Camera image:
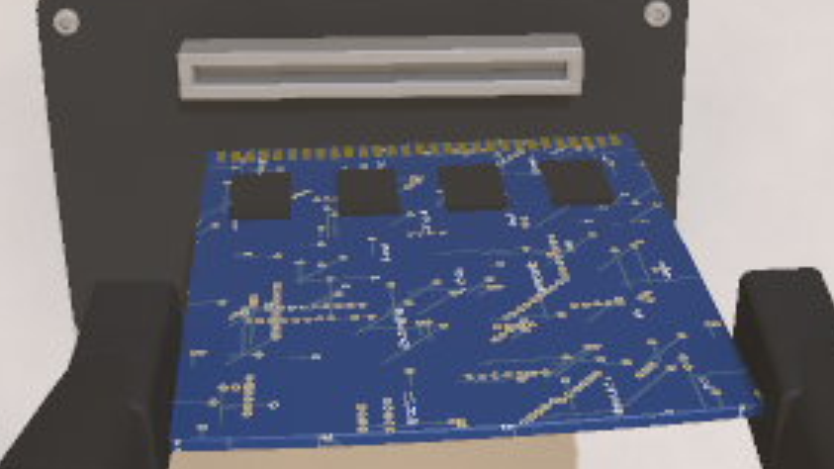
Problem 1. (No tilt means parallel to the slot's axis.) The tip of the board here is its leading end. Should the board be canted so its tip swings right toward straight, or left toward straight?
Right
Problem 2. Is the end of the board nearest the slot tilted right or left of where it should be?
left
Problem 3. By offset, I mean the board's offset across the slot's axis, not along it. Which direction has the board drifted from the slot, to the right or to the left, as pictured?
It has drifted to the right.
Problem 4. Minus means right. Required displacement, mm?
6.3 mm
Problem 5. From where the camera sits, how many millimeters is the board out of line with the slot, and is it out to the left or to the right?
6.3 mm, to the right
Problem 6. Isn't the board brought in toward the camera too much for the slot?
Yes
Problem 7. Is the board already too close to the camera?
Yes
